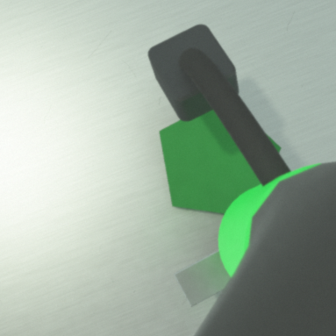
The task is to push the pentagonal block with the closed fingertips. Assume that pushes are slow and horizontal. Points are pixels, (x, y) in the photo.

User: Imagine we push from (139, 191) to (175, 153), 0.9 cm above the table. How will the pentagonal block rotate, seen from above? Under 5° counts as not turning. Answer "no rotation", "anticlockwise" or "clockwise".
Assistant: clockwise
